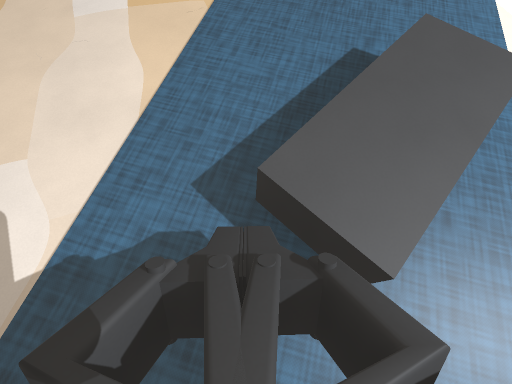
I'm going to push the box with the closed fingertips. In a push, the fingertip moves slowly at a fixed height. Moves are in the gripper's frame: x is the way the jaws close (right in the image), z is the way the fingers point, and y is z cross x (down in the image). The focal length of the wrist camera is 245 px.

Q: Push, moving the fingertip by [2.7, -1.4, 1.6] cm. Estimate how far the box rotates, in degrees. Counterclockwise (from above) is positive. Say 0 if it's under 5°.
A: 0

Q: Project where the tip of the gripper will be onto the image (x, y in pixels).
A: [315, 192]

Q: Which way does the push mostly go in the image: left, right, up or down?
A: right

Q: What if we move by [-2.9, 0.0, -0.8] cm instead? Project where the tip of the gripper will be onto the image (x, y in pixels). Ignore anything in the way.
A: [151, 268]

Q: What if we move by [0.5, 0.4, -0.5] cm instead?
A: [258, 269]
